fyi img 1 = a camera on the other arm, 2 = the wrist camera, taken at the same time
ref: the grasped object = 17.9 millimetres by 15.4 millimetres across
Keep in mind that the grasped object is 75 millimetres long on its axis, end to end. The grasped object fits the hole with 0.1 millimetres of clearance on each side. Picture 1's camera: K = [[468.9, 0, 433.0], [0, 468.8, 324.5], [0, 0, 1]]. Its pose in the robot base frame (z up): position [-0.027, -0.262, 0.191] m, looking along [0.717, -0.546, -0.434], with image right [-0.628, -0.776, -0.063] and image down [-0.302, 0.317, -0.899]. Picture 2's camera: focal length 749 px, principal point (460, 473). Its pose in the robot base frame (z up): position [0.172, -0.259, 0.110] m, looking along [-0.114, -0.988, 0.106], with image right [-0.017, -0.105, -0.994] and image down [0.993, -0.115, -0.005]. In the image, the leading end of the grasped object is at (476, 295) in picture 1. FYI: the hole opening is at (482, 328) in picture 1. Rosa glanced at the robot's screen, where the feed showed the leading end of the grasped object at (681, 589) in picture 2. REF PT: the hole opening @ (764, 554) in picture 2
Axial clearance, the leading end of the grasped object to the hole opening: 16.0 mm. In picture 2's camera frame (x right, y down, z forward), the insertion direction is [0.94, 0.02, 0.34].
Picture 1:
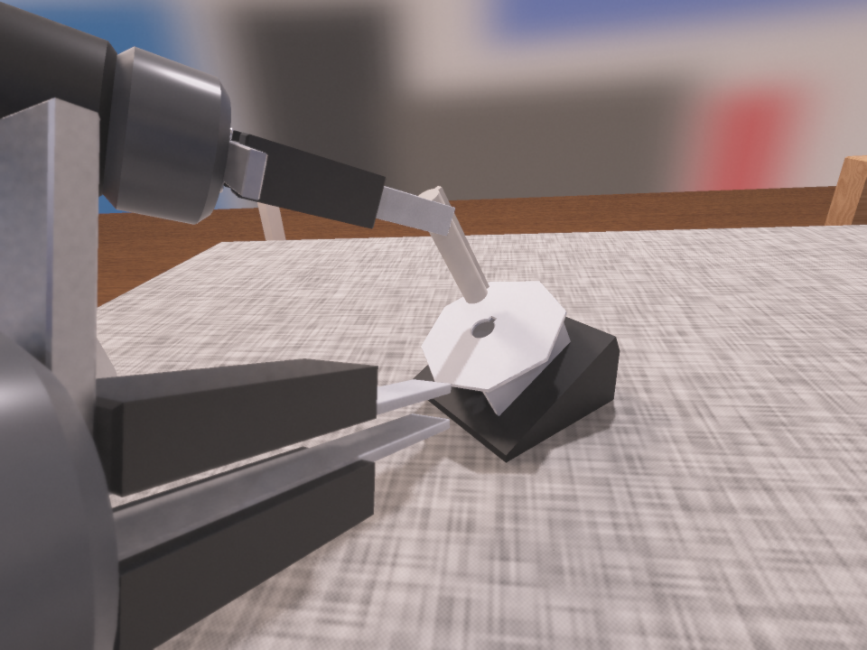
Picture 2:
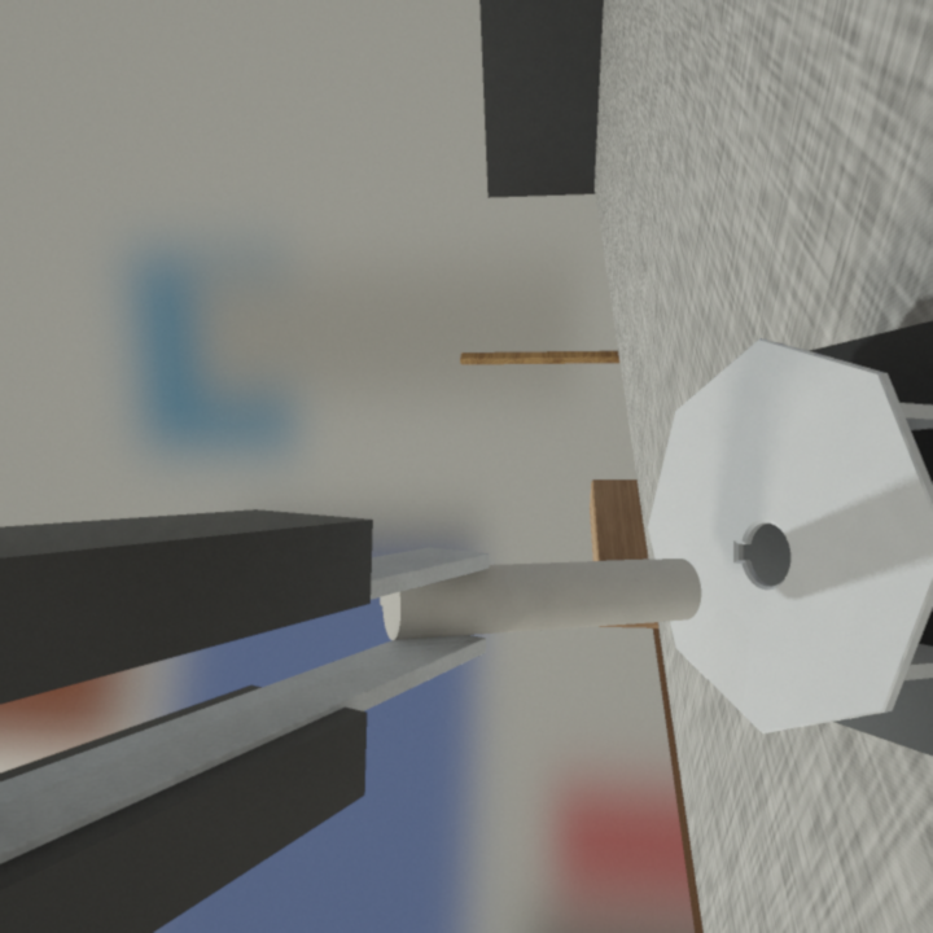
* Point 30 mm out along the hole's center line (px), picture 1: (465, 294)
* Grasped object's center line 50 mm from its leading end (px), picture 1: (444, 233)
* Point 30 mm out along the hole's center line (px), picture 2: (660, 556)
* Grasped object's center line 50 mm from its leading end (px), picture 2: (498, 598)
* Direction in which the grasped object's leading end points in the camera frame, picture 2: [0.94, 0.01, 0.34]
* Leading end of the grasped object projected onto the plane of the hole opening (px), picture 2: (733, 587)
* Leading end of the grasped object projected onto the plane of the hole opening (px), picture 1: (485, 312)
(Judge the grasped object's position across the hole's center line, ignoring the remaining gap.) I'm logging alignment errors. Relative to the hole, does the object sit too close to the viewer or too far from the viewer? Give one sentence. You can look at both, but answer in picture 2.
It sits too far from the viewer.
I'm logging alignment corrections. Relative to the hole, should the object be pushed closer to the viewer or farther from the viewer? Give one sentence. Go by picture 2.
It should be pushed closer to the viewer.
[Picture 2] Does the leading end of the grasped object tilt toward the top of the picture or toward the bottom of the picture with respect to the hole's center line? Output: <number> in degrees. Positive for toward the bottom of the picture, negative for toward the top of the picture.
-1
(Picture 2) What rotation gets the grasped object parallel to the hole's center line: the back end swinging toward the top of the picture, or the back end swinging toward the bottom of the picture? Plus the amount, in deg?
Up, 1°
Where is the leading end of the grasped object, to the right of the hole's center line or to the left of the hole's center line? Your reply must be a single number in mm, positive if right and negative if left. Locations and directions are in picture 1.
+6
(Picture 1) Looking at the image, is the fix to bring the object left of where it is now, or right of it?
The fix is to bring it left.
